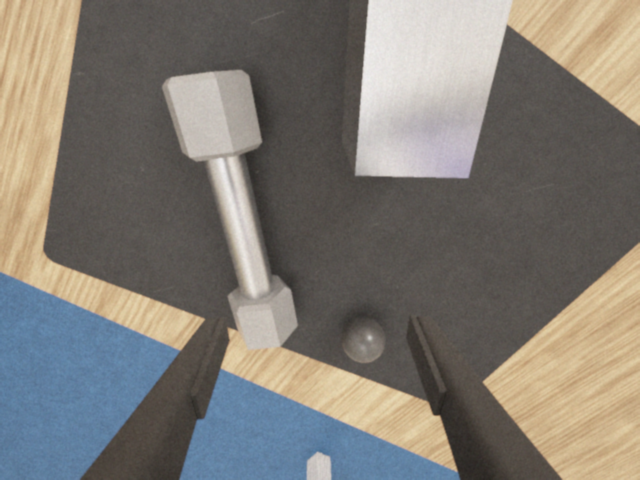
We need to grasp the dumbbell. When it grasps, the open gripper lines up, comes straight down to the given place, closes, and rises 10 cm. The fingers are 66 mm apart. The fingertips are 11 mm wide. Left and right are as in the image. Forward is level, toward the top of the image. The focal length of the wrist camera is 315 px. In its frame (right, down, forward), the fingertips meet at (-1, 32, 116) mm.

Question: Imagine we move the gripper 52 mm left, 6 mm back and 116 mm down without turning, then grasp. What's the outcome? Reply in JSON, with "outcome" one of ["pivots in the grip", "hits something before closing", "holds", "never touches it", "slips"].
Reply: {"outcome": "holds"}
